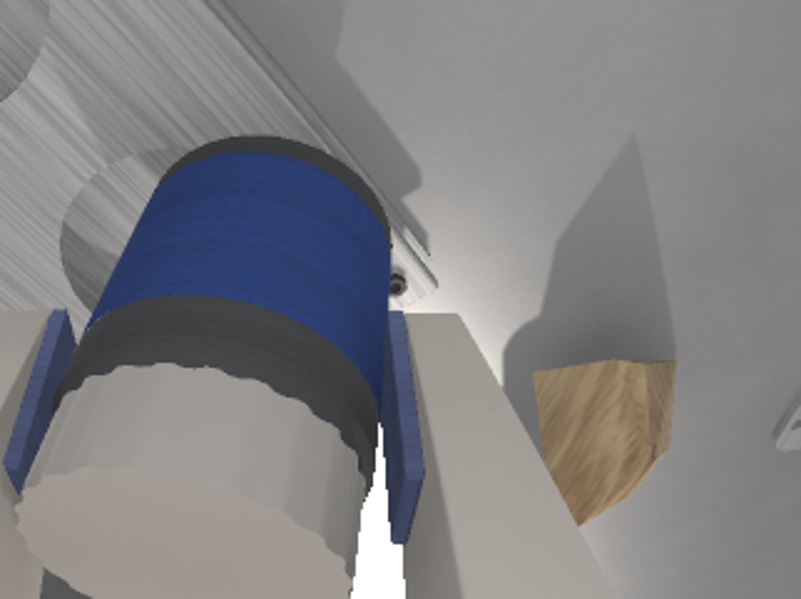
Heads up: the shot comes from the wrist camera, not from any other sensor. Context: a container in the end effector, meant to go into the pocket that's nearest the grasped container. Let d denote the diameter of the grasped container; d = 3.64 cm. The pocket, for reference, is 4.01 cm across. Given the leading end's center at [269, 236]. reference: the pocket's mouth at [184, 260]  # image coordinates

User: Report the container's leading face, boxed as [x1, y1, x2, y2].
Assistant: [164, 141, 378, 315]
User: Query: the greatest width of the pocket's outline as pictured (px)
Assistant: 253
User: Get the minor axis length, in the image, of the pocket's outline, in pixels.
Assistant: 202
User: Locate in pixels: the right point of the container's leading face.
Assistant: [376, 255]
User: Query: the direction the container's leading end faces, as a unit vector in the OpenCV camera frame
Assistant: [0.17, -0.66, 0.73]
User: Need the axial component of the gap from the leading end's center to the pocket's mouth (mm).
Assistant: 3
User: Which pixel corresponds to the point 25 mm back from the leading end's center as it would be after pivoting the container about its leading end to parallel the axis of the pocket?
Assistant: [269, 353]
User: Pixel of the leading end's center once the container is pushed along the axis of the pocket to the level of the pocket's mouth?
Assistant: [269, 225]
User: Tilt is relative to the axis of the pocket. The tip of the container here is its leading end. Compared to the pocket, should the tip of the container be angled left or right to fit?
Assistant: Left.
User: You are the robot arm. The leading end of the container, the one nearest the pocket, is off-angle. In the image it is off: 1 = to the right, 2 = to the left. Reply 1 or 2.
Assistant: 1
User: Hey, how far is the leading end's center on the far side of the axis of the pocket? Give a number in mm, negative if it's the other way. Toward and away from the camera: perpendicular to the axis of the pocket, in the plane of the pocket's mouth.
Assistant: -8
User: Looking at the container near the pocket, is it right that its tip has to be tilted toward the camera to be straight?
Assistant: No
